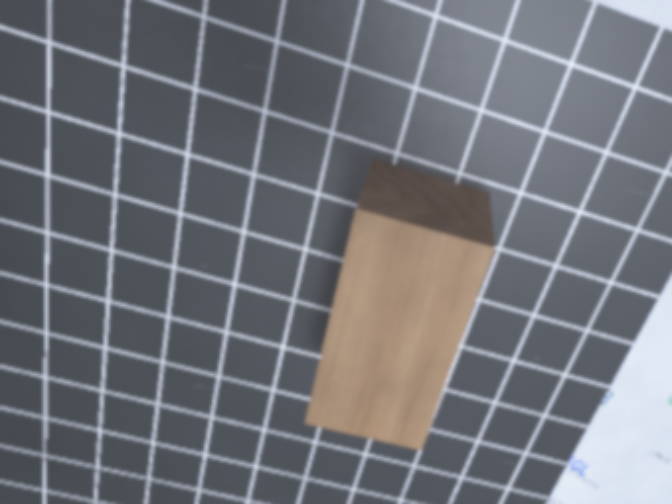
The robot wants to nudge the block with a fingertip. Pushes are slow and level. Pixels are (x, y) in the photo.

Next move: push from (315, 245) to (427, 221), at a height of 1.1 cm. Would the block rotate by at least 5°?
Yes
